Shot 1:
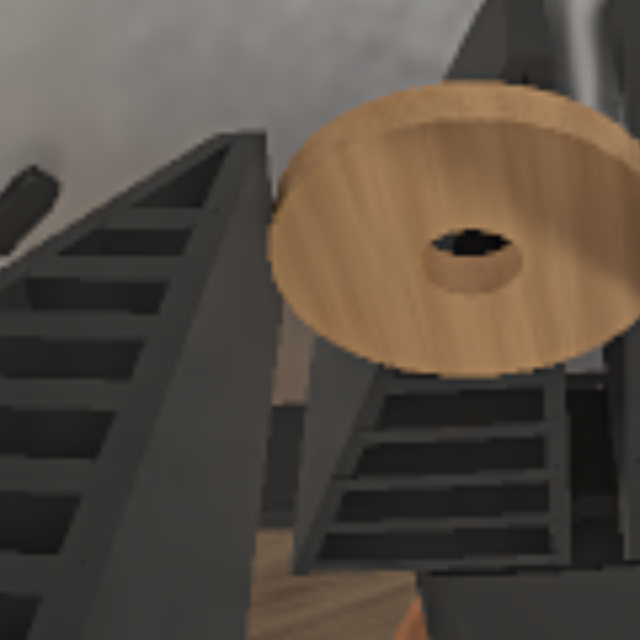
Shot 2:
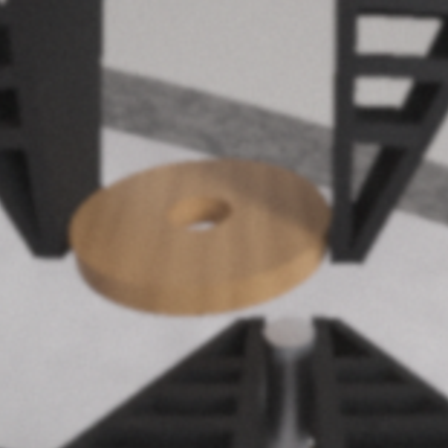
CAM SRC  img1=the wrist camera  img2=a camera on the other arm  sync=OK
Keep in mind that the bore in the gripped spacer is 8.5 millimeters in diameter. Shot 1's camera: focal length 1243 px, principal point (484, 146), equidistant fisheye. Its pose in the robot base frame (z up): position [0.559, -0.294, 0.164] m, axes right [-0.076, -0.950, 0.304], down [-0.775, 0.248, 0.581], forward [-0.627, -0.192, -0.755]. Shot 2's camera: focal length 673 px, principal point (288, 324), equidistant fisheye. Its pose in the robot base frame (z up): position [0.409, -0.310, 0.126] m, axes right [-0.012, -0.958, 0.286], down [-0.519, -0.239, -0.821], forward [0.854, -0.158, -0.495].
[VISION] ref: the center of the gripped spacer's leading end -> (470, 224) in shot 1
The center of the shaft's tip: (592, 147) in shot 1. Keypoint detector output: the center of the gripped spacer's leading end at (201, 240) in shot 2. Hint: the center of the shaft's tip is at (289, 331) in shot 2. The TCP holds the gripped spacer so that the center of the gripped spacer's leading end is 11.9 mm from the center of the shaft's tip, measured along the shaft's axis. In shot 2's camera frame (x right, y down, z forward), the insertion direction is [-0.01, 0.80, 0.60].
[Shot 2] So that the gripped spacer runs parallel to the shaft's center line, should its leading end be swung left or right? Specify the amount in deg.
Left, 1°
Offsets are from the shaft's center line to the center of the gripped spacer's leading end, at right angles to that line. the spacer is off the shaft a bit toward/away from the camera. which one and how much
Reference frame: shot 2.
away, 4 mm
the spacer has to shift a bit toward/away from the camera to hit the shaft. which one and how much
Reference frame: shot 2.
toward, 4 mm
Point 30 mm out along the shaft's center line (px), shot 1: (627, 420)
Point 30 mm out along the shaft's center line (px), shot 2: (290, 115)
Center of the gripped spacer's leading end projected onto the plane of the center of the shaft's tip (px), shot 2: (207, 315)
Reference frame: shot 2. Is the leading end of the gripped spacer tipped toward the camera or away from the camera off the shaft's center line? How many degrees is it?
Away, 1°
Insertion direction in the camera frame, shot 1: [-0.03, -0.70, 0.72]
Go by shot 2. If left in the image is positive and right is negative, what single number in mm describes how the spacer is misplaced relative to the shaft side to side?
+11 mm
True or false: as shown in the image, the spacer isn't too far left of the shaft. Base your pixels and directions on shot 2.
False
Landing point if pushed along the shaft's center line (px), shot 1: (467, 127)
